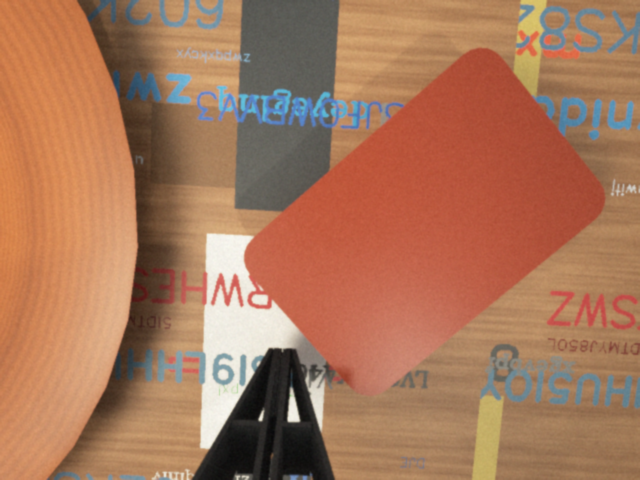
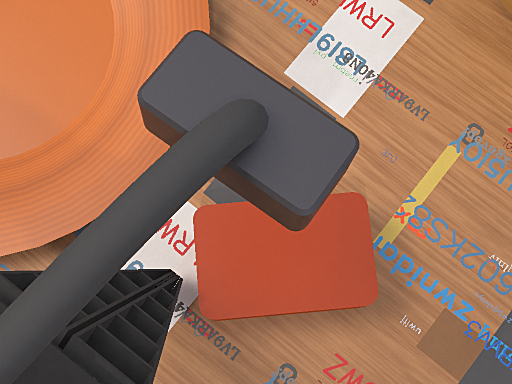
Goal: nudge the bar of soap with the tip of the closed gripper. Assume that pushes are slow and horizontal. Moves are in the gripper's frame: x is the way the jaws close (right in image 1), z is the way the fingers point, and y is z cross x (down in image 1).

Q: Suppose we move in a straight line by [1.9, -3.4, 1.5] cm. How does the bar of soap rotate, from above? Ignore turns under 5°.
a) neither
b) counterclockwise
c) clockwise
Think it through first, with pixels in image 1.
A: The push goes from [282, 366] to [345, 253].
In image 1, it goes mostly up.
The center of mass is at [412, 225].
The push's line passes left of the center of mass.
Pushing up, left of the center of mass, turns it clockwise.
Answer: c
